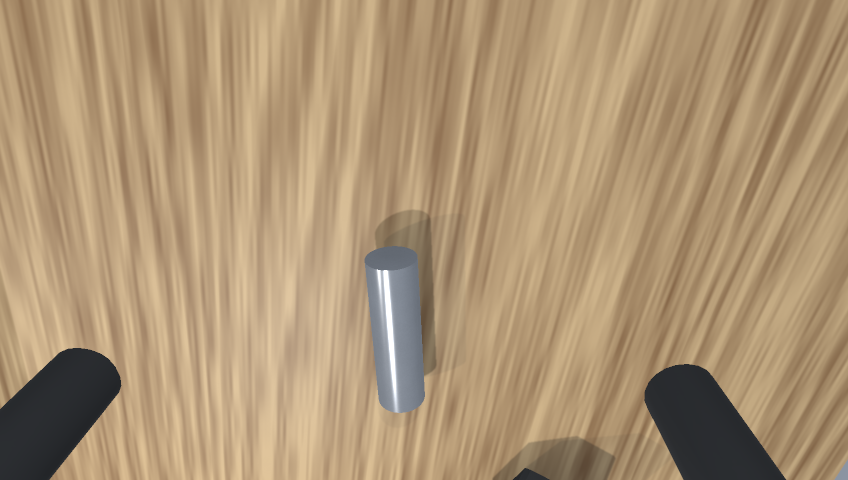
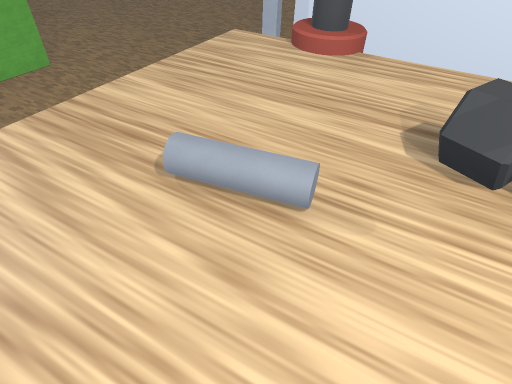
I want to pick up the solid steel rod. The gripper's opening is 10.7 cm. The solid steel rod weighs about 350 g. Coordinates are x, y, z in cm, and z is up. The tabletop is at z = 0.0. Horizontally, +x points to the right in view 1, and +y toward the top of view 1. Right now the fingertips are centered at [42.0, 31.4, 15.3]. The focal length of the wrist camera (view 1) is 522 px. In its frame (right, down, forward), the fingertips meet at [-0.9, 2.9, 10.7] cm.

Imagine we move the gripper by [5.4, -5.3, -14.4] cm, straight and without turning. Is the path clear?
No.

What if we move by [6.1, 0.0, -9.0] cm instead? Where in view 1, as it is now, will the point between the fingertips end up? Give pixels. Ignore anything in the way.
[575, 214]

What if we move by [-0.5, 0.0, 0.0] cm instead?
[354, 378]
